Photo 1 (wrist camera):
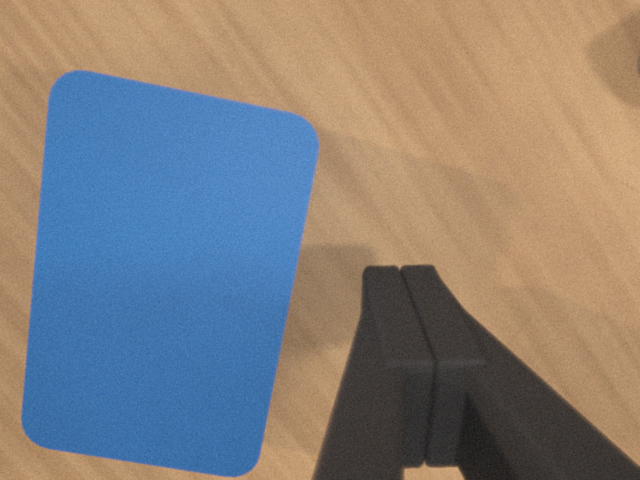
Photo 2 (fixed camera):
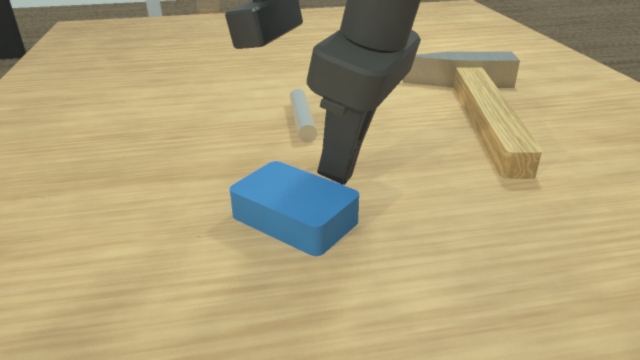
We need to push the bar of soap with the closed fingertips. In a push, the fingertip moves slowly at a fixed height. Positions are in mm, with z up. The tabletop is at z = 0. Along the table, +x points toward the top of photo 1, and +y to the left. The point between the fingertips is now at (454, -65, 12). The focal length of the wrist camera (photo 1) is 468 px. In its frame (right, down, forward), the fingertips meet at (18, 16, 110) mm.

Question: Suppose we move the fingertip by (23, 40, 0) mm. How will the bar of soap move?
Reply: It slides, and turns counterclockwise by about 15° (seen from above).

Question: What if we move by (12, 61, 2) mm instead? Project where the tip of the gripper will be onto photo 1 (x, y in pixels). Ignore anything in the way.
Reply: (129, 266)
